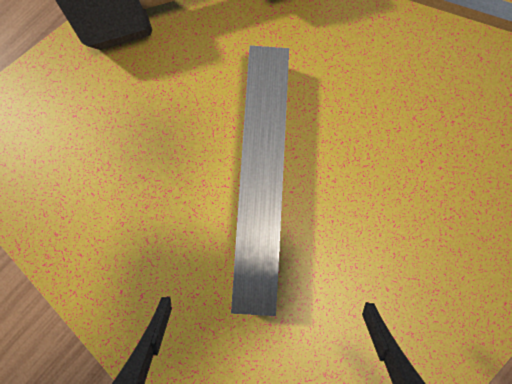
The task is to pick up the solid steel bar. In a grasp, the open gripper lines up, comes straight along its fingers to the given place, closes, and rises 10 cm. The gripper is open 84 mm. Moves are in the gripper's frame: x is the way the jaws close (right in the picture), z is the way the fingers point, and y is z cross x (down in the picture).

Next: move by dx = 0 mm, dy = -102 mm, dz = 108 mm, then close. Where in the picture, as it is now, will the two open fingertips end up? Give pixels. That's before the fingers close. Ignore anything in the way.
[201, 37] and [340, 44]

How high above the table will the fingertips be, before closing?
62 mm

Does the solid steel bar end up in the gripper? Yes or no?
No

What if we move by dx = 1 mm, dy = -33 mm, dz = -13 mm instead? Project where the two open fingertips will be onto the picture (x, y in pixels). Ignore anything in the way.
[155, 262] and [397, 270]

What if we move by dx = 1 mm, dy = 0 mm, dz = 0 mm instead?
[172, 302] and [364, 307]
